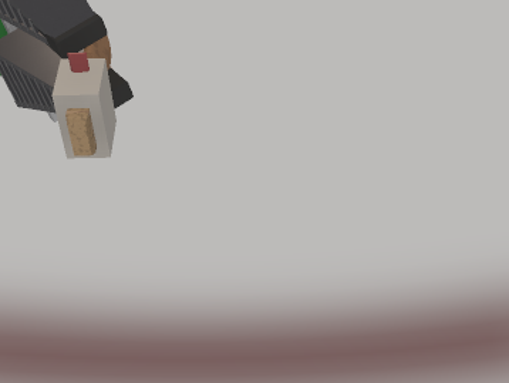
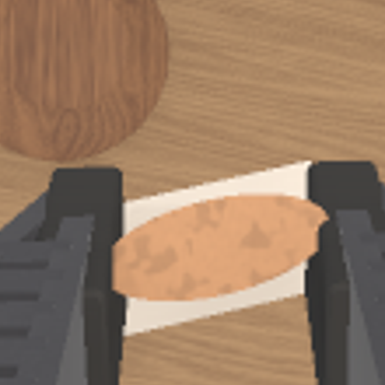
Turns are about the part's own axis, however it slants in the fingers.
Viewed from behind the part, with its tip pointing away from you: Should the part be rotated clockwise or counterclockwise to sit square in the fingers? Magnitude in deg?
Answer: Clockwise, 11 deg
